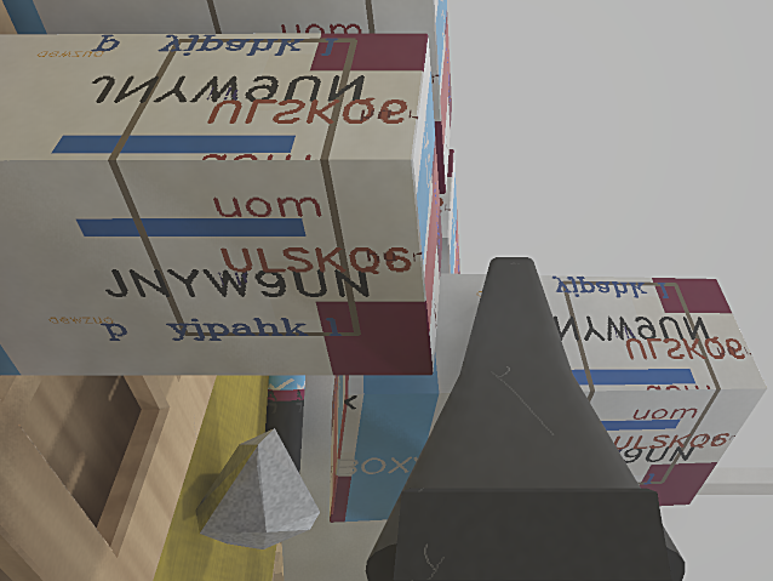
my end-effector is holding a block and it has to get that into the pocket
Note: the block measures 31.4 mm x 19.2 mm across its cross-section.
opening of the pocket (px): [108, 414]
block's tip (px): [337, 399]
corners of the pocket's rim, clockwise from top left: [99, 275], [166, 409], [117, 547], [26, 421]
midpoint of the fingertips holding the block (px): [510, 362]
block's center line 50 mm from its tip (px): [667, 394]
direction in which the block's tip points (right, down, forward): [-0.97, -0.06, -0.22]
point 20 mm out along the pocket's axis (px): [253, 414]
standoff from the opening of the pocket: 31.3 mm
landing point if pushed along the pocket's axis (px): [115, 399]
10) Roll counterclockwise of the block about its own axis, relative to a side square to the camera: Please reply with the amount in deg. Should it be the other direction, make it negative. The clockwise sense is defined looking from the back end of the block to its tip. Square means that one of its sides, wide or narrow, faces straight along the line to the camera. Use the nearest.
-33
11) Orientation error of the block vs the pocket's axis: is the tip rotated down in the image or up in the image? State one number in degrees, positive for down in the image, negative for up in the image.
1
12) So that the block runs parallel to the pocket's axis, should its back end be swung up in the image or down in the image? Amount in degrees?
down, 1°
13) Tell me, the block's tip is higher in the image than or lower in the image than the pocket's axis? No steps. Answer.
higher
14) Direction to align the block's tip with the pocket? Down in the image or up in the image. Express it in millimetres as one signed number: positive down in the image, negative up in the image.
2.0
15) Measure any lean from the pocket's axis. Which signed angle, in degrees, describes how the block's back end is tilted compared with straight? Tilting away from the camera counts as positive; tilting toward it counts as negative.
+14°
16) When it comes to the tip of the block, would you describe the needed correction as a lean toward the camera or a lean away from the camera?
Away
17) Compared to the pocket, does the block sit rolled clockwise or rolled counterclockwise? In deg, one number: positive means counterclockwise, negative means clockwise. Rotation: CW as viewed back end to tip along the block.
-2
